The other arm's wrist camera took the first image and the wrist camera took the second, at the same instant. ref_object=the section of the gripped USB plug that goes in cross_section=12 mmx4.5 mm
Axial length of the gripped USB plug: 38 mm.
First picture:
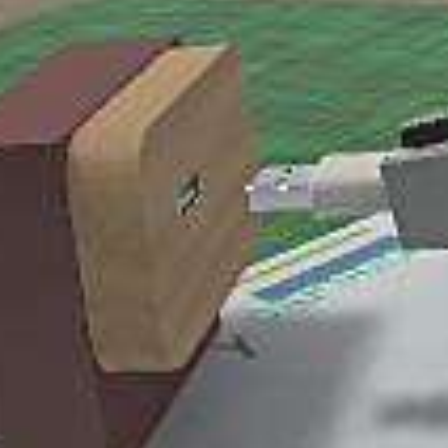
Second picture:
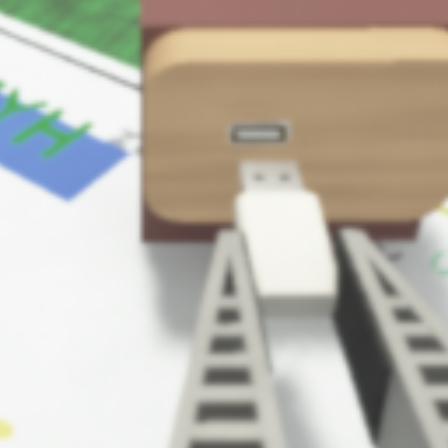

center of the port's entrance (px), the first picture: x=189, y=194
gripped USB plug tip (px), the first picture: x=255, y=189
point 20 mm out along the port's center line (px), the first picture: x=291, y=188
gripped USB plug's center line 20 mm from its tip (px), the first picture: x=359, y=183
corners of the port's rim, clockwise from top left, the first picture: x=196, y=171, x=200, y=195, x=181, y=218, x=178, y=193
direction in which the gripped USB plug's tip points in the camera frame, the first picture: [-0.98, 0.08, 0.19]
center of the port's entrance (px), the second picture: x=259, y=133
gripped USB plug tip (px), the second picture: x=266, y=168
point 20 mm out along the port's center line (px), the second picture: x=271, y=190
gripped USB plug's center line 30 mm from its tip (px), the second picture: x=288, y=271
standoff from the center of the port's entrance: 13 mm
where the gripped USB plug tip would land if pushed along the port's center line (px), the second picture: x=259, y=132
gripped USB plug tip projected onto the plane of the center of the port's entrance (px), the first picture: x=189, y=193
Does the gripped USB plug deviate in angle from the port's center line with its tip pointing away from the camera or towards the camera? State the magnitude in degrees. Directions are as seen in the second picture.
0°
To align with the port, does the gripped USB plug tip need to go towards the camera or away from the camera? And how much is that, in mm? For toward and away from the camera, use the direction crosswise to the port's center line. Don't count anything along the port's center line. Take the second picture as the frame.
0 mm
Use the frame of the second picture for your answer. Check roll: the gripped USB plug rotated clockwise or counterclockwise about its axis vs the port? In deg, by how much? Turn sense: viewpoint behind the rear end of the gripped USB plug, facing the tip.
0°
